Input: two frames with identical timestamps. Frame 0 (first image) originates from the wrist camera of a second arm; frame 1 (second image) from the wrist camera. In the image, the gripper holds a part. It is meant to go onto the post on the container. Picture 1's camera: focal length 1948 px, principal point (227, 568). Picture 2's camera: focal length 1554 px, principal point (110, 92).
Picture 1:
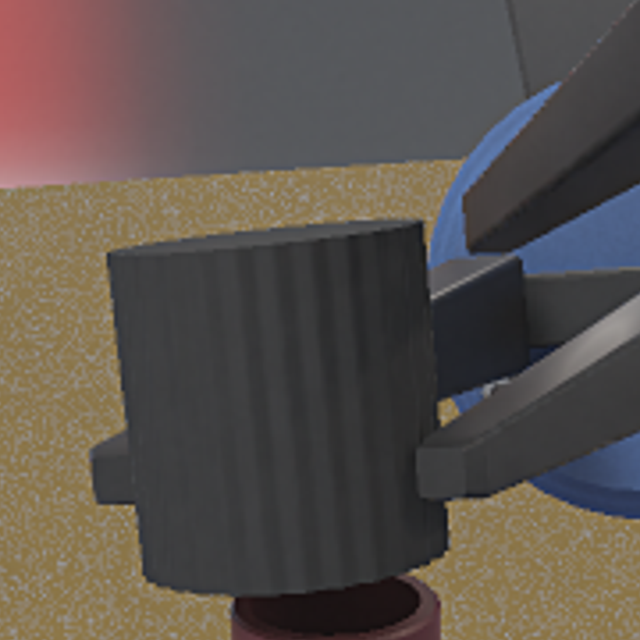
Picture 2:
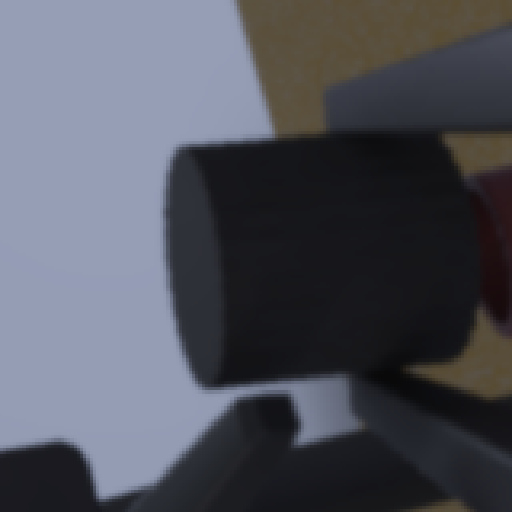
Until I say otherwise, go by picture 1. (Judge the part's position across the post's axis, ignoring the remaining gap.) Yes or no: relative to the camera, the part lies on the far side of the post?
No

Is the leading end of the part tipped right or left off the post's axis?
right

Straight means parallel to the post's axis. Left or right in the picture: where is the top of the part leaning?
Left

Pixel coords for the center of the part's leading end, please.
(296, 558)

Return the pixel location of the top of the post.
(334, 600)

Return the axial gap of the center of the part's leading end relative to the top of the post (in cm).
0.43 cm

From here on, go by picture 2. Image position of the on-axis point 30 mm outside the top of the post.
(183, 320)

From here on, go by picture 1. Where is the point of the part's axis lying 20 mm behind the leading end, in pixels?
(270, 294)

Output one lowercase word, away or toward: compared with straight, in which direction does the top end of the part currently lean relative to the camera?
away

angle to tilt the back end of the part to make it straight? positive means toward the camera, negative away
+9°

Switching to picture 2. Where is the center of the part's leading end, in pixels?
(431, 243)

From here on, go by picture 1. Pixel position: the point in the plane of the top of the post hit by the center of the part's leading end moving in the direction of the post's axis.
(298, 610)

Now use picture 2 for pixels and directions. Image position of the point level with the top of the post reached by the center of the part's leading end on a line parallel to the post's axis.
(473, 234)

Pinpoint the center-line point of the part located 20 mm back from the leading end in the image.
(234, 263)

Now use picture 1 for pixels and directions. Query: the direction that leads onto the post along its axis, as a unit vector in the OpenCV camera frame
[0.05, 0.93, 0.37]

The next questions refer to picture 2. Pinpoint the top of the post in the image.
(485, 256)
